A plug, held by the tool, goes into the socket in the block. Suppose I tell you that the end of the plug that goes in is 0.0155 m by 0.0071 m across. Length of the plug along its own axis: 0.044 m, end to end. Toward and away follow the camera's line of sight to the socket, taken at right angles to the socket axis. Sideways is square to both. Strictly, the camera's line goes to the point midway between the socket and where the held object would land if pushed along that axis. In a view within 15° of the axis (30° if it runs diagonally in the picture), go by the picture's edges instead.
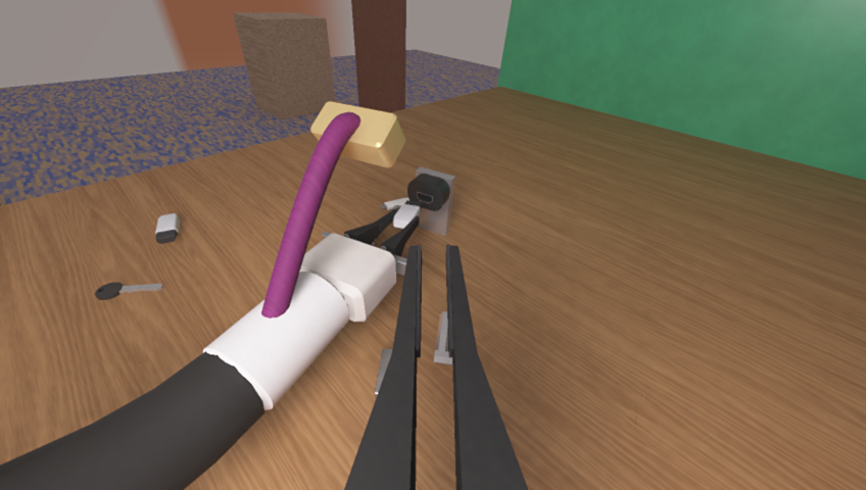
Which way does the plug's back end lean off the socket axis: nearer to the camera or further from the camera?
Nearer
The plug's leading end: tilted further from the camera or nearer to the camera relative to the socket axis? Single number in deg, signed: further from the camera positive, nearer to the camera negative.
13
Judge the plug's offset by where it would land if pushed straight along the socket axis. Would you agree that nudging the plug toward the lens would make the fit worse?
No
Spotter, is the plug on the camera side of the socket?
No
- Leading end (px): (414,204)
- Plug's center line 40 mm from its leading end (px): (402,222)
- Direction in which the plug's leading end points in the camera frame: [0.22, -0.50, 0.84]
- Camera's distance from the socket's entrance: 34.2 cm
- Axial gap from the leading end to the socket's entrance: 11.3 mm
